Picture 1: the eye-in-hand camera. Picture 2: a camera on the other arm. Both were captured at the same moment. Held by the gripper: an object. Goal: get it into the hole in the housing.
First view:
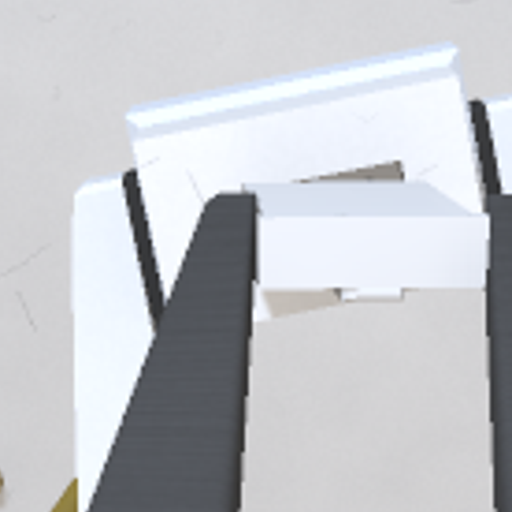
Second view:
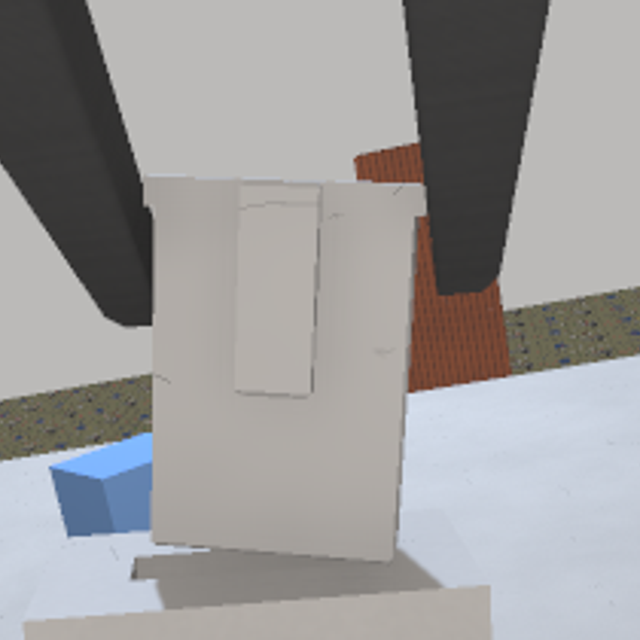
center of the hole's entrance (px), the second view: [252, 559]
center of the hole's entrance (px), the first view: [314, 208]
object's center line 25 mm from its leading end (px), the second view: [288, 205]
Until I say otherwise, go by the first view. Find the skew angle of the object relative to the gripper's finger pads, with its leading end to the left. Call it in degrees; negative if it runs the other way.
9
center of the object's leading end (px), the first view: [333, 209]
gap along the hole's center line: 1.1 mm
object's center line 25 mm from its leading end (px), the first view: [371, 249]
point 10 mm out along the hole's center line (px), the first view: [316, 224]
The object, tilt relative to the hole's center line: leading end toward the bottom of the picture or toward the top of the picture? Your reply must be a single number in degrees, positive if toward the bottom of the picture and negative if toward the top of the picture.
1
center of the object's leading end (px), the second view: [275, 545]
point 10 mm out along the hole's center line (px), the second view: [242, 430]
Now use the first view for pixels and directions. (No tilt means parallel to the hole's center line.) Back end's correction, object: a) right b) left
b
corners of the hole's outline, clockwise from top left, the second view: [134, 556], [368, 538], [377, 561], [129, 581]
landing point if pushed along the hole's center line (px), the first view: [333, 208]
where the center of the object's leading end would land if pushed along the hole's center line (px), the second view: [276, 558]
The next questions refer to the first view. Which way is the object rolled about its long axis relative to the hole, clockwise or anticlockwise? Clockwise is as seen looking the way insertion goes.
clockwise
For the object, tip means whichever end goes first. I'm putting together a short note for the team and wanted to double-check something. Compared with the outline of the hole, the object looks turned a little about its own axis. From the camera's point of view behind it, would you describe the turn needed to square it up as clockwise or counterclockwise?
Counterclockwise
